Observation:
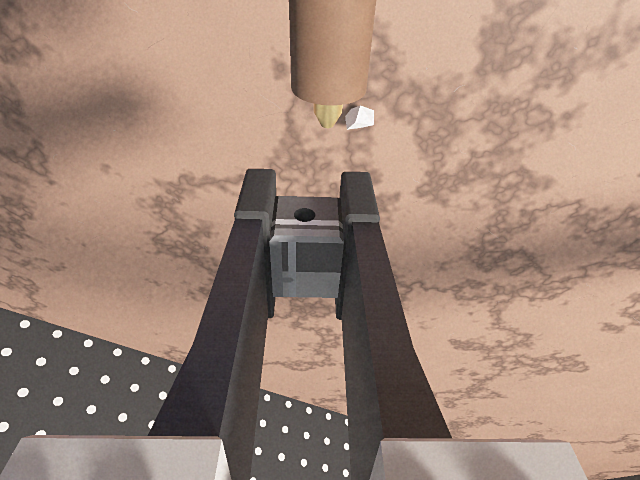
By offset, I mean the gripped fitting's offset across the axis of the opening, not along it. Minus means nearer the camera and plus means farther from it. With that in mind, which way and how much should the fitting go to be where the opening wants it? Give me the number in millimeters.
+9.5 mm

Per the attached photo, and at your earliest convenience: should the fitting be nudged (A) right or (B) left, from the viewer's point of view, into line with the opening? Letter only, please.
B
